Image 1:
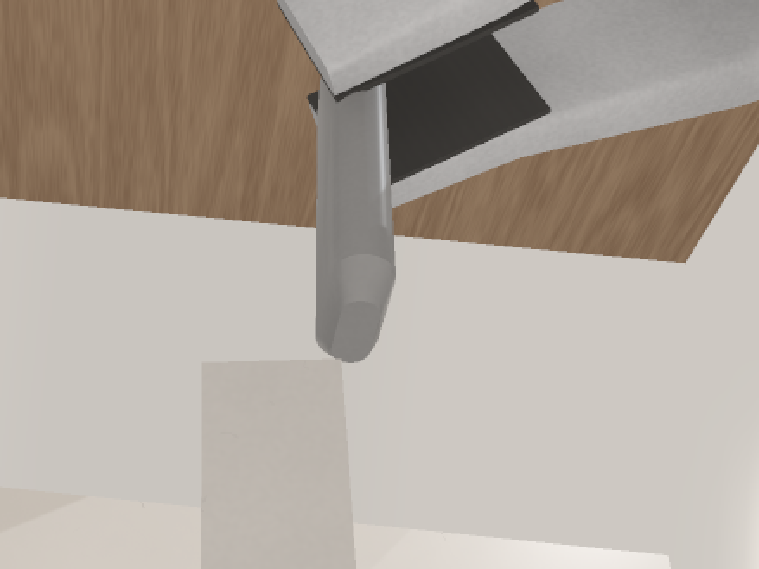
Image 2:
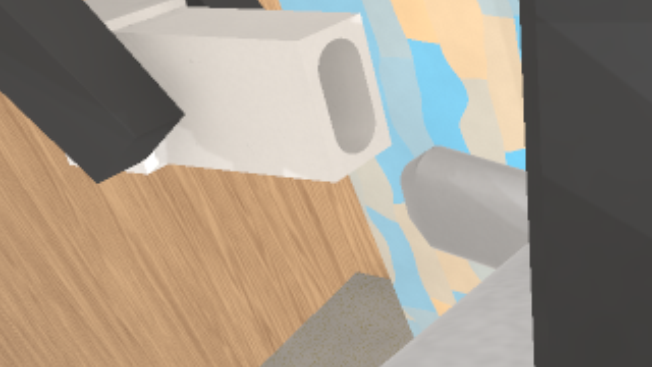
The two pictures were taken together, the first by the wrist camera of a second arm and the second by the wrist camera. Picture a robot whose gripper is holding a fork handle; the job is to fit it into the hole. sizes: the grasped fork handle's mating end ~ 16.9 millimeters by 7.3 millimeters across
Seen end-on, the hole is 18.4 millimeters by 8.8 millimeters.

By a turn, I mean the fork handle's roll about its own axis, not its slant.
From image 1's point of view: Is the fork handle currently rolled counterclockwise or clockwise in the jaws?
Clockwise
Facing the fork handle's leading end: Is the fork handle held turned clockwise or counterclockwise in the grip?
Clockwise
